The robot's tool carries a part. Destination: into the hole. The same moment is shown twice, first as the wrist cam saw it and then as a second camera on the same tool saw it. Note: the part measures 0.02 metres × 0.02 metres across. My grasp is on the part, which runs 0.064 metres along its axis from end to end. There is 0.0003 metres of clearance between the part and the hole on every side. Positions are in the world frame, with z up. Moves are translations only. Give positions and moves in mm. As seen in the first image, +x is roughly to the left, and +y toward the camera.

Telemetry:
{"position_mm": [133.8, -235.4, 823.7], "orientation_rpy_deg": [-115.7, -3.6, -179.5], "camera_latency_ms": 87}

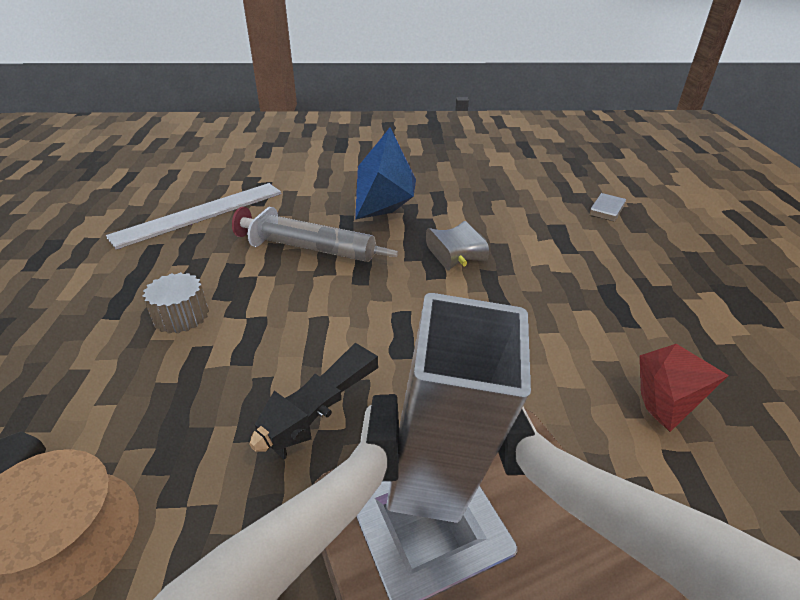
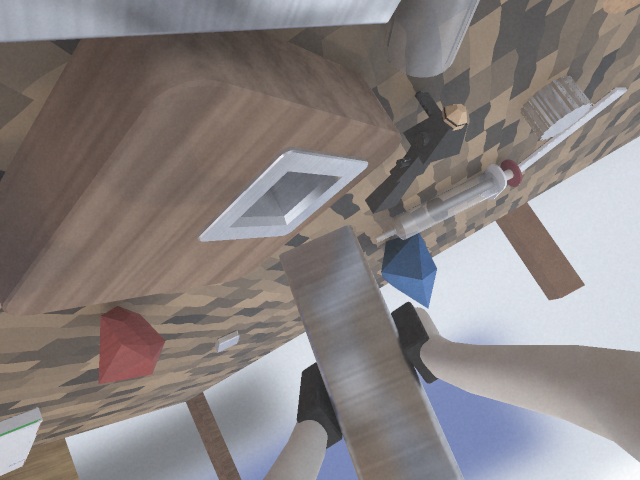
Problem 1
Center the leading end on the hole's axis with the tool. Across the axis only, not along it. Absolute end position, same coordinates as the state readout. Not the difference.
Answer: [132.5, -234.0, 823.7]
